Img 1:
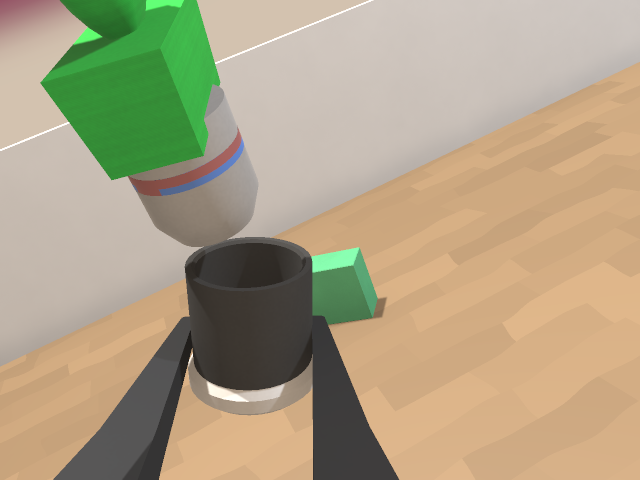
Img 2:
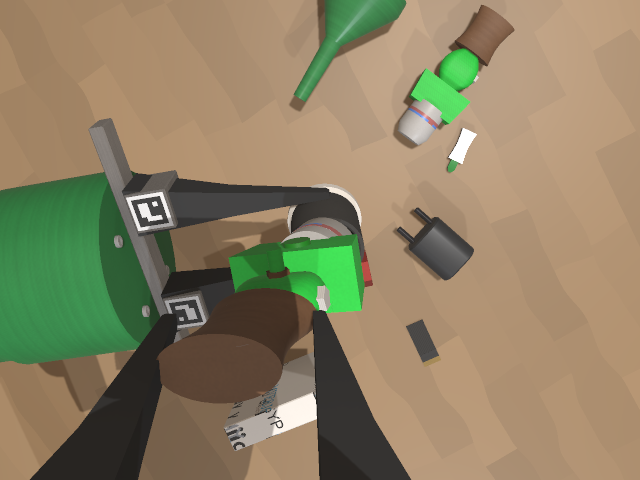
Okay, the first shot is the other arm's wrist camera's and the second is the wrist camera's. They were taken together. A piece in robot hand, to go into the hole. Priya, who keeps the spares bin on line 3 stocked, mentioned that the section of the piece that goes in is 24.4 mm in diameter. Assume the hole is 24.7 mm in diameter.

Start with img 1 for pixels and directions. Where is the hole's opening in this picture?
(249, 261)
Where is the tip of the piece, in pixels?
(215, 220)
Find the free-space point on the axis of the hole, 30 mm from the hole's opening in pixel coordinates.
(242, 131)
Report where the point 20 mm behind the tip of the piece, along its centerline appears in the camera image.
(179, 143)
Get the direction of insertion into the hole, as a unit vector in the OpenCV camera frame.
[-0.01, 0.92, 0.39]
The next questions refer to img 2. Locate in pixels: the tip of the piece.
(327, 246)
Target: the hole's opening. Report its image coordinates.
(327, 250)
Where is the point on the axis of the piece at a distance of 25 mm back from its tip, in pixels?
(310, 265)
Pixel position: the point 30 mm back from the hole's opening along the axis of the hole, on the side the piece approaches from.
(331, 292)
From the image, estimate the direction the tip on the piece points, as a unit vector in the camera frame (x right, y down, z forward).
[0.24, -0.24, 0.94]
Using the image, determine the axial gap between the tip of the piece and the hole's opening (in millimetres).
10
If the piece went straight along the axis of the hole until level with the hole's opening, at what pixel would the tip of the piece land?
(326, 234)
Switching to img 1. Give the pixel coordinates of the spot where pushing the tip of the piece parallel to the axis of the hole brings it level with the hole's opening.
(217, 259)
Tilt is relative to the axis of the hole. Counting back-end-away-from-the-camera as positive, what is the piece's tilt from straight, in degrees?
-12 degrees
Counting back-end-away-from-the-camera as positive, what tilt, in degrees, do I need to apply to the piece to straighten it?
12 degrees
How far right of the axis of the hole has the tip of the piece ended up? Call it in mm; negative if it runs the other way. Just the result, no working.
-7
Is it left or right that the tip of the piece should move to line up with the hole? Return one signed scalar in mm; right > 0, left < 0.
7
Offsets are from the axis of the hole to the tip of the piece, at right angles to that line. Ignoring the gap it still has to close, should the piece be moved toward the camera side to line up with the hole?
Yes
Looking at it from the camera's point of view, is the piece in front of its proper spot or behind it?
behind
